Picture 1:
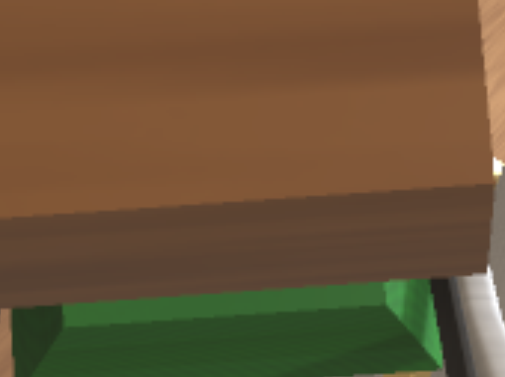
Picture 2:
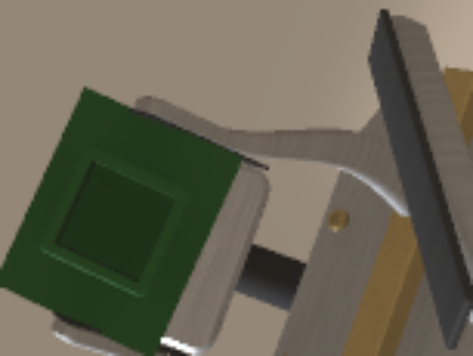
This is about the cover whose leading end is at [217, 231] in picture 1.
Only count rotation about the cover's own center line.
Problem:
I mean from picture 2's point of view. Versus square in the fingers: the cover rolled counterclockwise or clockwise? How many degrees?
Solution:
4 degrees clockwise

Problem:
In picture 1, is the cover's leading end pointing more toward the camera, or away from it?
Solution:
away

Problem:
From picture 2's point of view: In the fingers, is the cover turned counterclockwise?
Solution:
no

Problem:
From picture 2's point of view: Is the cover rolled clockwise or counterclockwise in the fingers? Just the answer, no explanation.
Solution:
clockwise

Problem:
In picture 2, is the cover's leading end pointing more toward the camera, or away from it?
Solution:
toward
